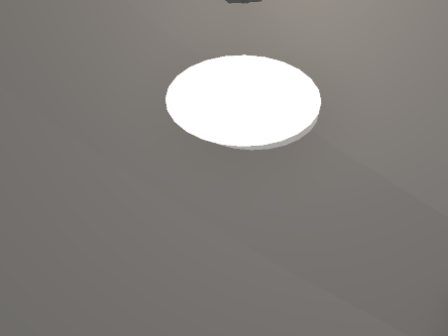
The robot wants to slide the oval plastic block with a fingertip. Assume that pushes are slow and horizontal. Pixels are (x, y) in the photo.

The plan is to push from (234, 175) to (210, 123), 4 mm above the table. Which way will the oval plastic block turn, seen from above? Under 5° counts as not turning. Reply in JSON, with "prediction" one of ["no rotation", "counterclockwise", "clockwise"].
{"prediction": "clockwise"}
